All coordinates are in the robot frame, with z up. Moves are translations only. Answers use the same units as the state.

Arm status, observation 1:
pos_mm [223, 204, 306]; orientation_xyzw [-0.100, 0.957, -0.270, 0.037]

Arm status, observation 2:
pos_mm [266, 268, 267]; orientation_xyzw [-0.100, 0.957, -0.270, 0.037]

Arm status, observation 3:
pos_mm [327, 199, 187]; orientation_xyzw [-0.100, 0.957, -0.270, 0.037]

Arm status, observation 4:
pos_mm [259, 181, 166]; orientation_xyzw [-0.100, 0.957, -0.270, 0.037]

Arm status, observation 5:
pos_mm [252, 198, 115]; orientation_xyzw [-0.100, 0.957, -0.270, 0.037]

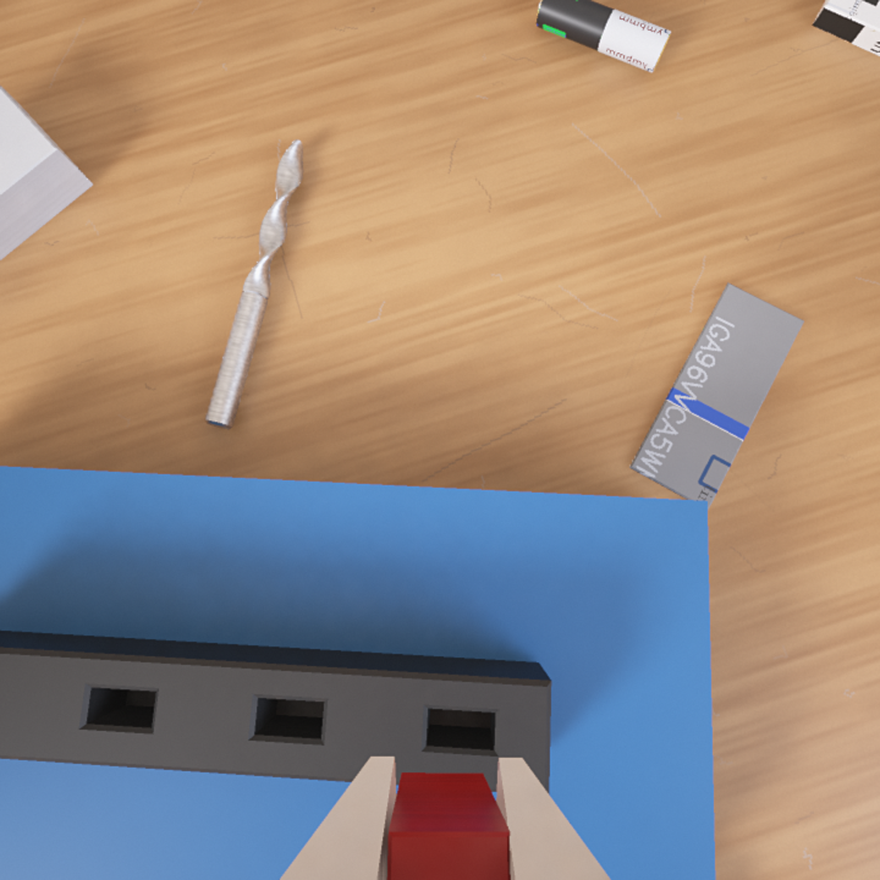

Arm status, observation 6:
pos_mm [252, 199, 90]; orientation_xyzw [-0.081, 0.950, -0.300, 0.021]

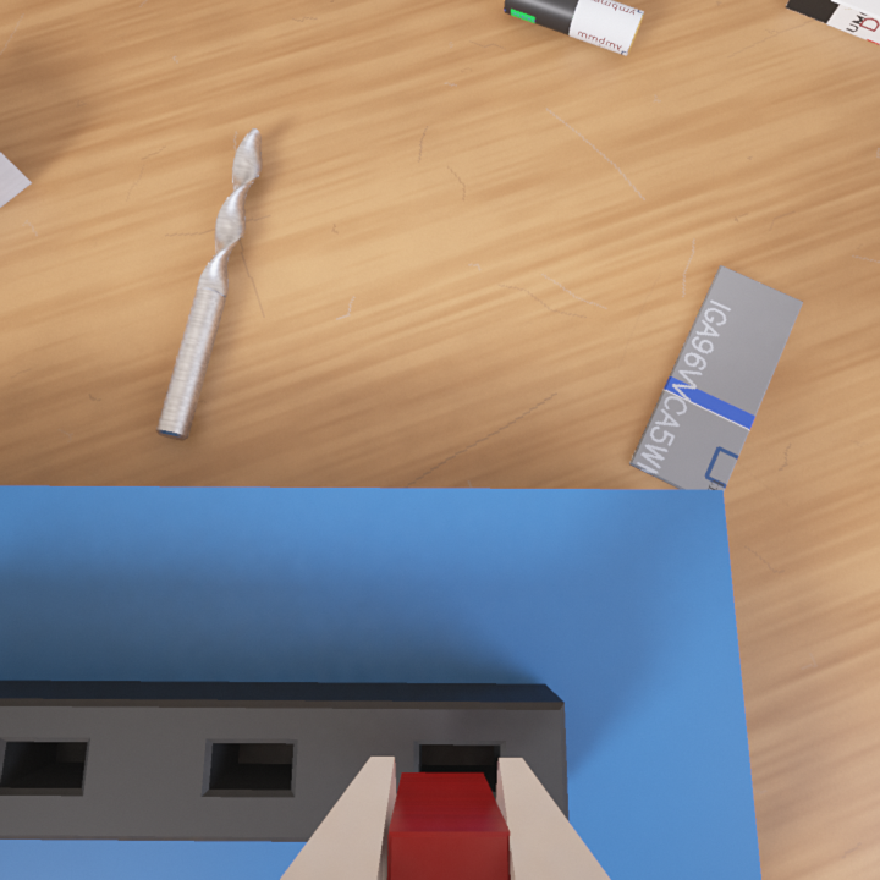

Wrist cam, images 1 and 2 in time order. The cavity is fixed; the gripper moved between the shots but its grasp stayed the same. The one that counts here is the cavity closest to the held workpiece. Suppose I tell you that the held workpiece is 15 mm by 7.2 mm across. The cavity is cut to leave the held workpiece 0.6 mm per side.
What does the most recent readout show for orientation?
[-0.081, 0.950, -0.300, 0.021]
